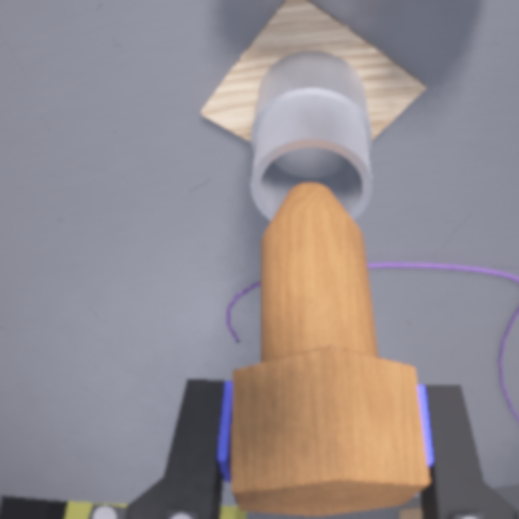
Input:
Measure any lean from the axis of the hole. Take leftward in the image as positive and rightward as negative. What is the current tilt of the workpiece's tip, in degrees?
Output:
3.1°
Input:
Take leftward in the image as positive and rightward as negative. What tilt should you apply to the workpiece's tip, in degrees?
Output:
-3.1°
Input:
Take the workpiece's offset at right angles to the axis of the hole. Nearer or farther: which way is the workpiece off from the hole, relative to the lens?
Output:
Farther
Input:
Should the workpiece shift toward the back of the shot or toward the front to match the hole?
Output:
Toward the front
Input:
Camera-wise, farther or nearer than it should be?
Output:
Farther
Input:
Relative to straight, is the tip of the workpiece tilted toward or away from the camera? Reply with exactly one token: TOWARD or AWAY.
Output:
TOWARD
